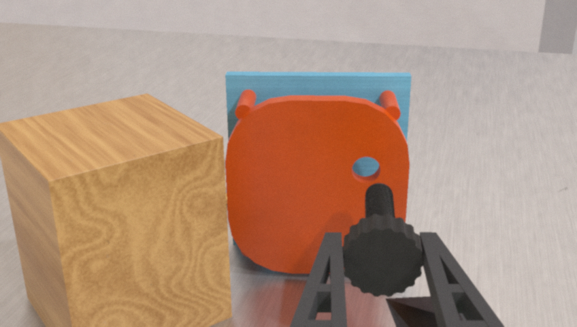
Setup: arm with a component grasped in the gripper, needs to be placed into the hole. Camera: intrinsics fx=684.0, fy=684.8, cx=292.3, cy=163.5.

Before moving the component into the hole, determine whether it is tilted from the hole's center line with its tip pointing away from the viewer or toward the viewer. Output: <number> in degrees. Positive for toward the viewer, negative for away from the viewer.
1
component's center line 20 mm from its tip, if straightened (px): (385, 229)

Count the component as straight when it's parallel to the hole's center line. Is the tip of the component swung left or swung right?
It's swung right.

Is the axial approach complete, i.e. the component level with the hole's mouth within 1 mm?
no
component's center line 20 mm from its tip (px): (380, 231)
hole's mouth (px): (366, 170)
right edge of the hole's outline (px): (380, 167)

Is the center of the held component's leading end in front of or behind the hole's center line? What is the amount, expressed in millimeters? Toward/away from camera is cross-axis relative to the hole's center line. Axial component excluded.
behind, 2.5 mm

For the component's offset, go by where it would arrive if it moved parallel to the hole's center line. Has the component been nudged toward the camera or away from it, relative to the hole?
Away from it
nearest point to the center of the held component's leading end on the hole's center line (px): (368, 188)
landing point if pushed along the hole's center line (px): (375, 176)
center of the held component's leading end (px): (378, 194)
